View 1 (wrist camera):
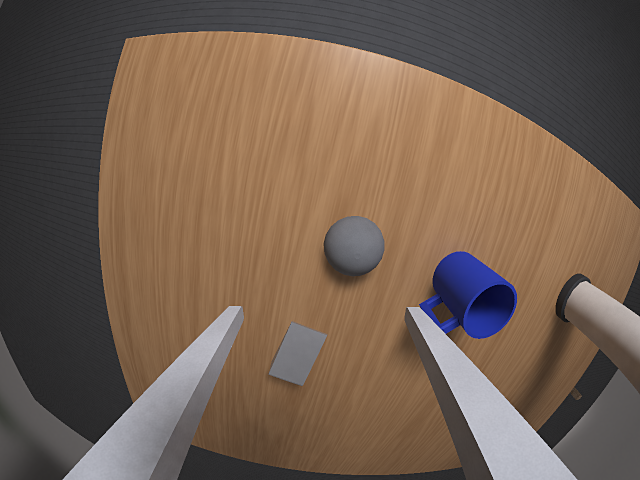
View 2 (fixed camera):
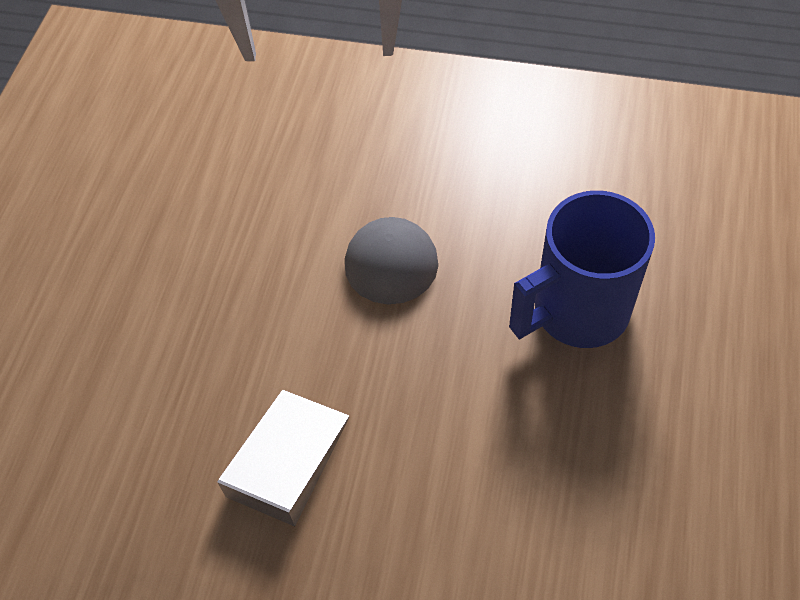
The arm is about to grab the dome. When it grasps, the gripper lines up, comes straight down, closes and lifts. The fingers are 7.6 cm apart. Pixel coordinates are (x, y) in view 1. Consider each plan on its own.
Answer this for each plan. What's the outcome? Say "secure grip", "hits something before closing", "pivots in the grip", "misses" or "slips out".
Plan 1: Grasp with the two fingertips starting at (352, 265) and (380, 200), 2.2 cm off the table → hits something before closing
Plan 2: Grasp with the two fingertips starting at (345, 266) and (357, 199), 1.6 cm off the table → hits something before closing
